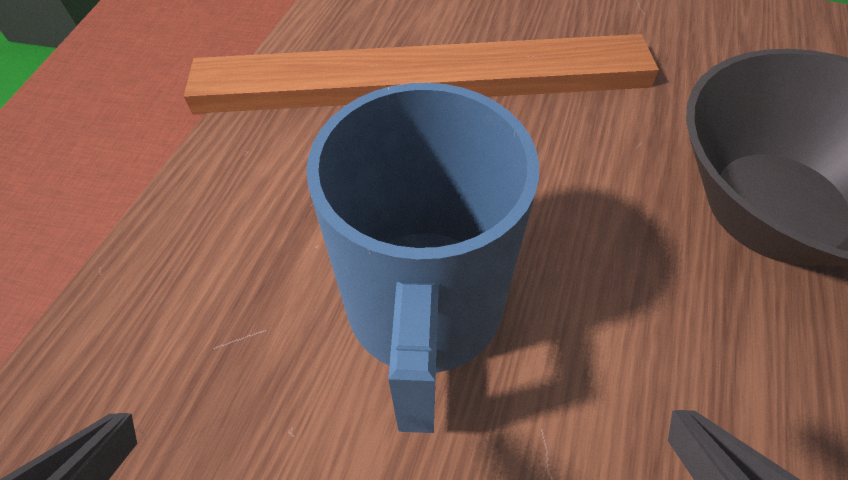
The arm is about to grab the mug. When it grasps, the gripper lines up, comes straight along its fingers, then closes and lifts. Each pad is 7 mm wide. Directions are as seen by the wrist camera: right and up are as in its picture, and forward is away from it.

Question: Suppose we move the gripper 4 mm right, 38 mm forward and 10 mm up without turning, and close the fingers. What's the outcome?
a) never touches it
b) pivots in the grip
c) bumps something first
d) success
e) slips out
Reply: d

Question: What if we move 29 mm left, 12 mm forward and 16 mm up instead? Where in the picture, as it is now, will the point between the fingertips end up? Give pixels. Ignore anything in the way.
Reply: (271, 332)

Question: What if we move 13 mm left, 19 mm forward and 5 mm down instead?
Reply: (350, 419)
